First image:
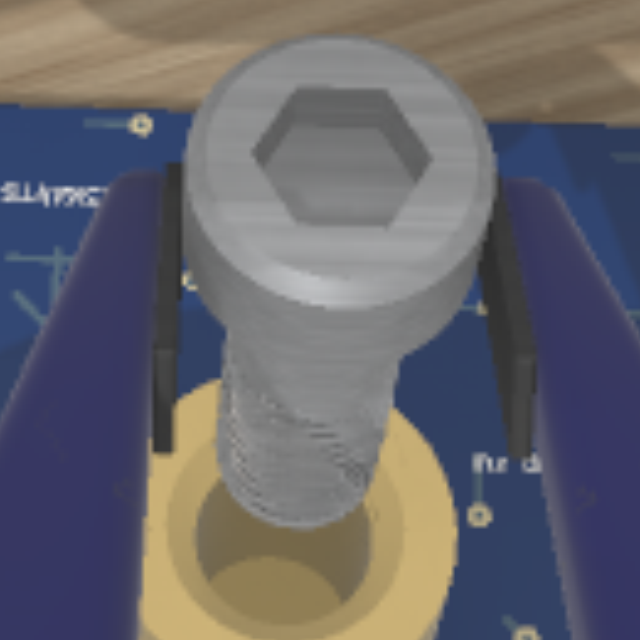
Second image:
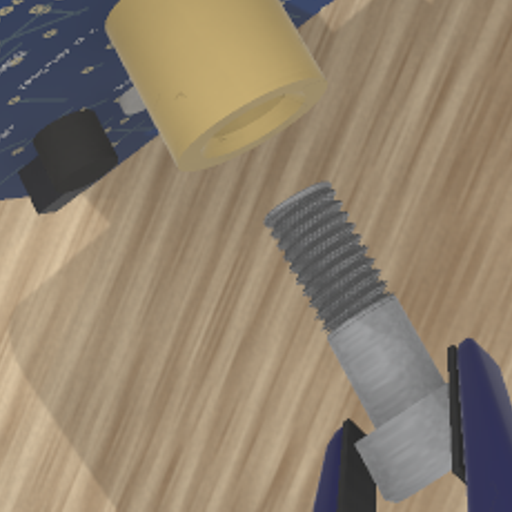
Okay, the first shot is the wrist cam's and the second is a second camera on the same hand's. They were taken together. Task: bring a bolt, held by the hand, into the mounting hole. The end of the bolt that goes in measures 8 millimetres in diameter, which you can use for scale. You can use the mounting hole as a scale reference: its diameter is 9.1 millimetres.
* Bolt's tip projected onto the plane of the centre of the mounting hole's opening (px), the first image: [285, 526]
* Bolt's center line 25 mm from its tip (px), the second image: [426, 433]
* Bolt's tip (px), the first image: [296, 453]
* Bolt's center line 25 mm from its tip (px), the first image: [335, 200]
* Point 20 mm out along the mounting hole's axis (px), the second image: [351, 299]
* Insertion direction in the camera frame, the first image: [-0.05, 0.61, 0.79]
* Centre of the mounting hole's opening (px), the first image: [285, 526]
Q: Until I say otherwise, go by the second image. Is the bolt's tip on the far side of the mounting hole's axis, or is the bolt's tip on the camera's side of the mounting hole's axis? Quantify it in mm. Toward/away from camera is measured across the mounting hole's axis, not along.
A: 0.0 mm
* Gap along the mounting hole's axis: 9.0 mm
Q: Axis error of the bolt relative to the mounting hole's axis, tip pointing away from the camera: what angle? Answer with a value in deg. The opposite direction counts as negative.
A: 0
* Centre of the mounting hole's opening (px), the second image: [254, 125]
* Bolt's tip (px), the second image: [296, 200]
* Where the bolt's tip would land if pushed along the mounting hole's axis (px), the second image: [254, 125]
